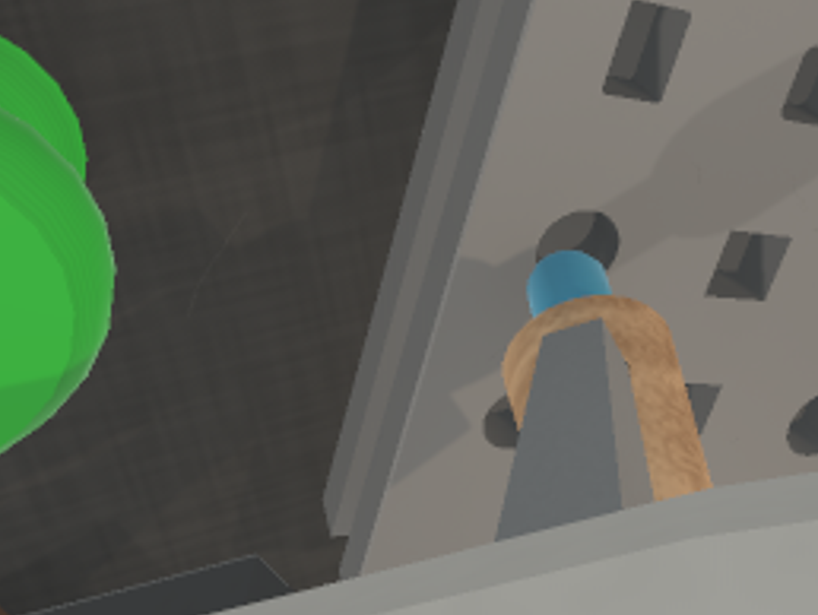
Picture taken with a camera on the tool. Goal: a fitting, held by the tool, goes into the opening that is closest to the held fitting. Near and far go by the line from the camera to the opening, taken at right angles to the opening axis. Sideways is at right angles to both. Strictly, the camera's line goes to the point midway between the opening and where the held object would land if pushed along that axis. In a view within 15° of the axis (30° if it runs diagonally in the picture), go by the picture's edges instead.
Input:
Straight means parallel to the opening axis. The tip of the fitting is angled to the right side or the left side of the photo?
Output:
It is angled to the right side.
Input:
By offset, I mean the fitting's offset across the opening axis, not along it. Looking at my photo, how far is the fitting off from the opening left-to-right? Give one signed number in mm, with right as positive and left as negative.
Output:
-3.3 mm
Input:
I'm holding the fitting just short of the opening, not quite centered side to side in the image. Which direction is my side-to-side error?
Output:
Leftward.
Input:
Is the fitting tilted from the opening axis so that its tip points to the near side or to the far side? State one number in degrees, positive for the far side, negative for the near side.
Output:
0
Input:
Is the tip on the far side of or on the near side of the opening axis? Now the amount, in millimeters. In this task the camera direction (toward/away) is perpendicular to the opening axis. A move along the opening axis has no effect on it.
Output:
Far side, 0.7 mm
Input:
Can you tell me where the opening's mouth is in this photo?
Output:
(577, 250)
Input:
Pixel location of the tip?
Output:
(564, 276)
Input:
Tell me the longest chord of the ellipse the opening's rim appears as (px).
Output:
90 px
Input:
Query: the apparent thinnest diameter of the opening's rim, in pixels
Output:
70 px
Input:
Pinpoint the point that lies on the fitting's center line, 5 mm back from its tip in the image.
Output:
(571, 303)
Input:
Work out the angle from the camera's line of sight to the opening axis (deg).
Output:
39°
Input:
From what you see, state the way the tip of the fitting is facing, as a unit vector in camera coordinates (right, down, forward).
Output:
[-0.17, -0.57, 0.81]
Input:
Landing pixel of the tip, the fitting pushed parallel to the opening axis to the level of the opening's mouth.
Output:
(559, 268)
